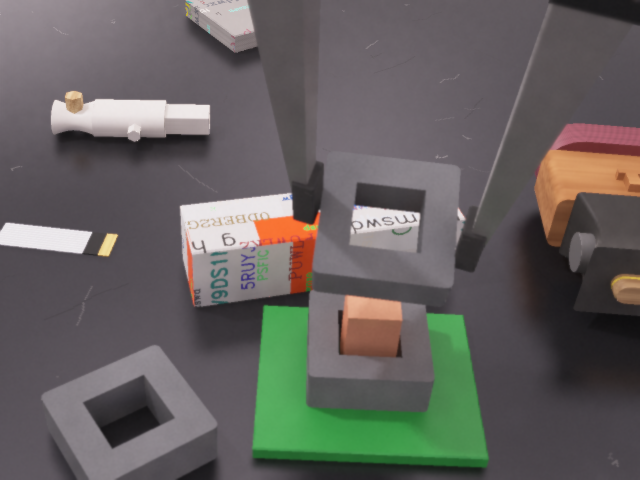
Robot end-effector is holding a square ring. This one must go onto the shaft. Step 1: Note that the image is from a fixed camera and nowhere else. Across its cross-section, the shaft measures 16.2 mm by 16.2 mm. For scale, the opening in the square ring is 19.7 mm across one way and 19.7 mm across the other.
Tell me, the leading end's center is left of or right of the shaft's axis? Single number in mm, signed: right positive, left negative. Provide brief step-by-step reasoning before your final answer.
Leading end at [383, 239], shaft at [374, 300]
Gap along the axis ≈ 21.4 mm
Pushed straight on, it lands at [376, 292]
Its miss has a component of 1.1 px right
Scale that way ≈ 3.26 px/mm
Offset = 1.1 / 3.26 = 0.3 mm
Answer: 0.3
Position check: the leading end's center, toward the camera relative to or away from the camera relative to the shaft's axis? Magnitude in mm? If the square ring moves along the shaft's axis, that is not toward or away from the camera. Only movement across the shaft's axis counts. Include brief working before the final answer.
Leading end at [383, 239], shaft at [374, 300]
Gap along the axis ≈ 21.4 mm
Pushed straight on, it lands at [376, 292]
Its miss has a component of 8.1 px away from the camera
Scale that way ≈ 2.22 px/mm
Offset = 8.1 / 2.22 = 3.6 mm
Answer: away, 3.6 mm
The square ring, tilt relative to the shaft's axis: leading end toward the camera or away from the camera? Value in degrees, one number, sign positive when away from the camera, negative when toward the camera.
26
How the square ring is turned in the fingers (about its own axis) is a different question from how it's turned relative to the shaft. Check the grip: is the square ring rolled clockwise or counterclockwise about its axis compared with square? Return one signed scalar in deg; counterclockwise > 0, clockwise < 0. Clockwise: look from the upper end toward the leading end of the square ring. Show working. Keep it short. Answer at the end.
Across its leading end, its midline runs from [319, 231] to [448, 246]
Square in the fingers, that would run from [321, 220] to [446, 258]
So it's rolled about 11° counterclockwise
Answer: 11
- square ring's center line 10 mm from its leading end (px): [386, 224]
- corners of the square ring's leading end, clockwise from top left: [326, 174], [452, 189], [444, 307], [310, 291]
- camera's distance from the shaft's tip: 26.2 cm
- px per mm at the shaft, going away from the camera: 2.2
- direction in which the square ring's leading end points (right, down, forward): [-0.02, 0.42, 0.91]
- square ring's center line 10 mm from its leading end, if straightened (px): [387, 212]
